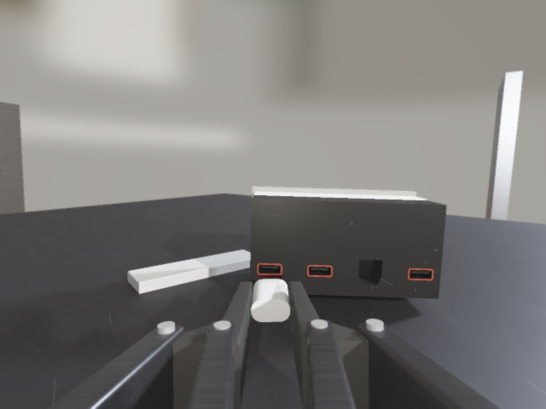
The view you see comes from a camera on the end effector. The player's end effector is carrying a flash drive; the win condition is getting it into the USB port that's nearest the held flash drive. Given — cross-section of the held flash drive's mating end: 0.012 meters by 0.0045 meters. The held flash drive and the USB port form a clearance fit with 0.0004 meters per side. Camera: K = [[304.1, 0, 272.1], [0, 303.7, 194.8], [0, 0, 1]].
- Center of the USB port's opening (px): [269, 269]
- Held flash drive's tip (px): [270, 278]
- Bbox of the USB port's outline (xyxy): [258, 264, 280, 274]
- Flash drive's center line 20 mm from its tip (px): [270, 295]
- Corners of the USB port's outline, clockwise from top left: [258, 264], [280, 265], [280, 274], [258, 273]
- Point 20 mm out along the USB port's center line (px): [268, 282]
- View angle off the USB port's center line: 19 deg
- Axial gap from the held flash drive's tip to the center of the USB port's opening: 17.3 mm
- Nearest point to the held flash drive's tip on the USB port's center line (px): [269, 280]
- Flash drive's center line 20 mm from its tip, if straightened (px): [269, 295]
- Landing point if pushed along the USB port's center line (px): [271, 267]

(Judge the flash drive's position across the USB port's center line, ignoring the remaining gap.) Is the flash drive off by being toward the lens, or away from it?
Toward the lens, 1.1 mm.

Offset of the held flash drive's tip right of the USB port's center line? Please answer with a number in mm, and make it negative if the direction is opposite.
0.7

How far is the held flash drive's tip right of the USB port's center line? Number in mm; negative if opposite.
0.7

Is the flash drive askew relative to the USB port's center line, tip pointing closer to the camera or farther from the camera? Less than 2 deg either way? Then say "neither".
neither

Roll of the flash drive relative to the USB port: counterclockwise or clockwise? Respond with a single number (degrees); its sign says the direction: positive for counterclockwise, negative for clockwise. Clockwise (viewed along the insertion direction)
2
